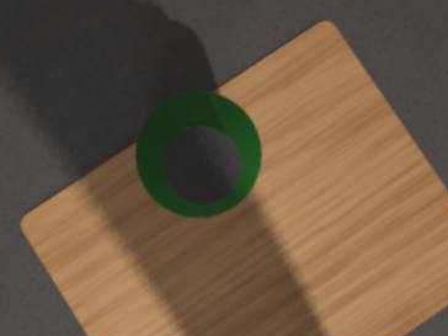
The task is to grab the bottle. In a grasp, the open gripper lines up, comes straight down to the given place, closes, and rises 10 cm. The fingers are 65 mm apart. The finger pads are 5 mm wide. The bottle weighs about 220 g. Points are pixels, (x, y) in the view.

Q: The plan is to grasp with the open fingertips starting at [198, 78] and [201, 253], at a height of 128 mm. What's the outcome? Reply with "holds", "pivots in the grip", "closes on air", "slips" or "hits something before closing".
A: holds
